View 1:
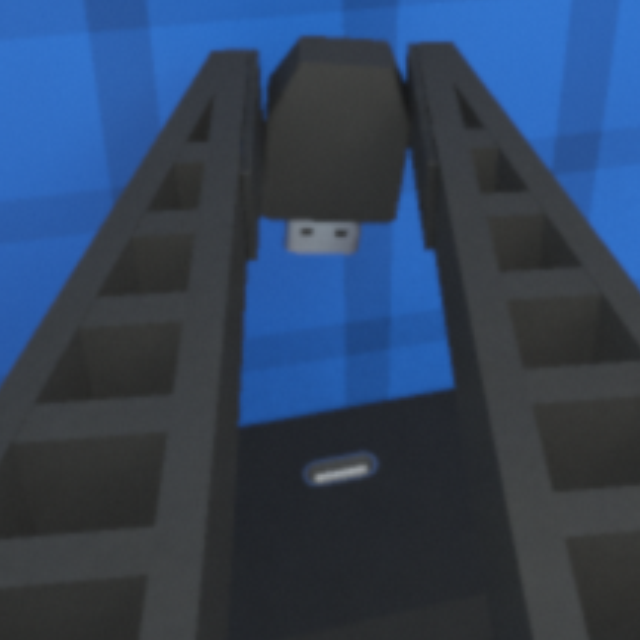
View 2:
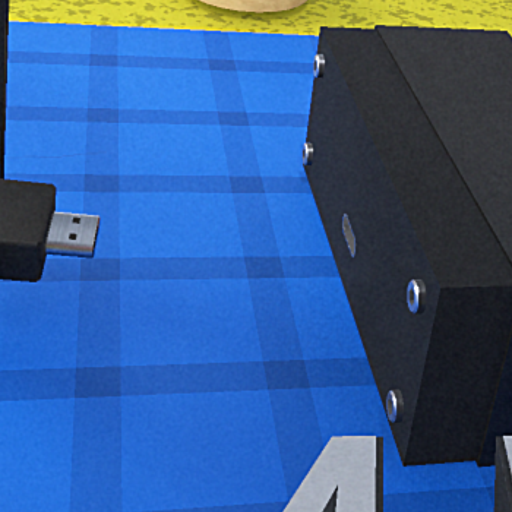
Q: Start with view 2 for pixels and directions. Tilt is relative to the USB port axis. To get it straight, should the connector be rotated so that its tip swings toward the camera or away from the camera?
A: Away from the camera

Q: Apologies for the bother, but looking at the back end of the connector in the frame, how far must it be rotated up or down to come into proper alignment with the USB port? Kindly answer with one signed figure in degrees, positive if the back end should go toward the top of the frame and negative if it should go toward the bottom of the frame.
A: -6°

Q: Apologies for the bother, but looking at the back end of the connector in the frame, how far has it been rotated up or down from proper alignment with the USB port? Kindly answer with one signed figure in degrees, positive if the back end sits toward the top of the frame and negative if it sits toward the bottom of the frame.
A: +6°

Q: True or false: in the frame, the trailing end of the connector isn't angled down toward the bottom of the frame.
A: True

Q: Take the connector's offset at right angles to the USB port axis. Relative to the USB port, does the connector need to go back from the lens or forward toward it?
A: Back from the lens, 2.0 mm.
